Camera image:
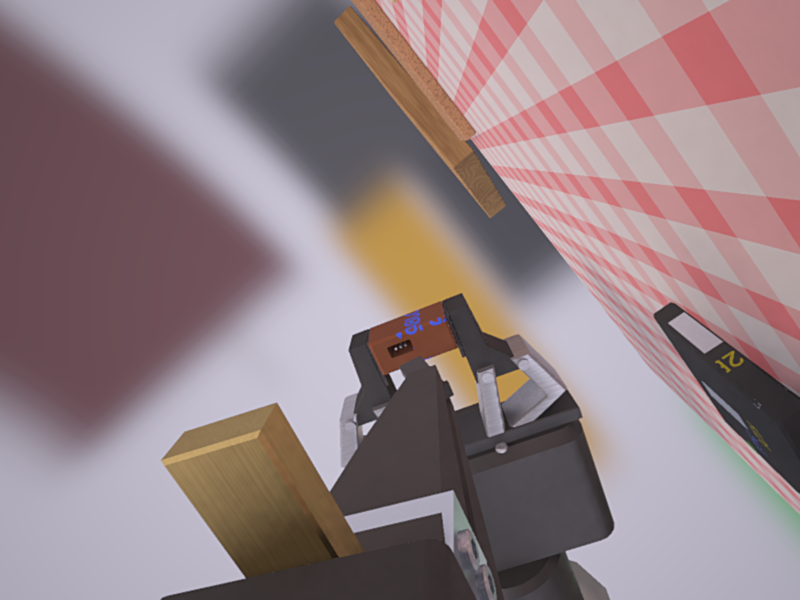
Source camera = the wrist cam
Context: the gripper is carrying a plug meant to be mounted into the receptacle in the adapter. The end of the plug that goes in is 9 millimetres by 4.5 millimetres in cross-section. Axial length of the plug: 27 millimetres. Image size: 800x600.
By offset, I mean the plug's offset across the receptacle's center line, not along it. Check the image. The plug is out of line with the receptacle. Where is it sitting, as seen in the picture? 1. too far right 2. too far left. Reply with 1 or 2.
1
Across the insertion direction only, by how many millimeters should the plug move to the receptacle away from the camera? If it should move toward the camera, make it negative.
-2.3 mm
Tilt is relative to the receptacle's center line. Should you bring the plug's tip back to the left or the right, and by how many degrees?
The right, 16°
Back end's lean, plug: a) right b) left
a
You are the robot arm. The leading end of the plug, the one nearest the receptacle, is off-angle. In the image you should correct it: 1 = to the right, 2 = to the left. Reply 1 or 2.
1
